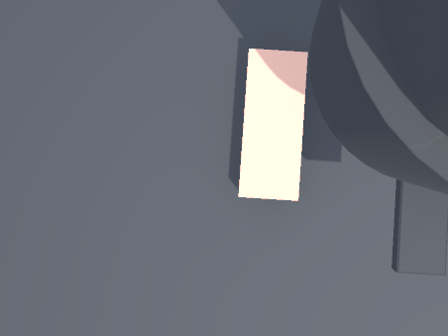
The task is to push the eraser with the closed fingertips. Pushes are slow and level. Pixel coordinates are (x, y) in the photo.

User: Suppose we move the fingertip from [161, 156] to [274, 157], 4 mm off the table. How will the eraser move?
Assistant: It slides, and turns counterclockwise by about 30° (seen from above).
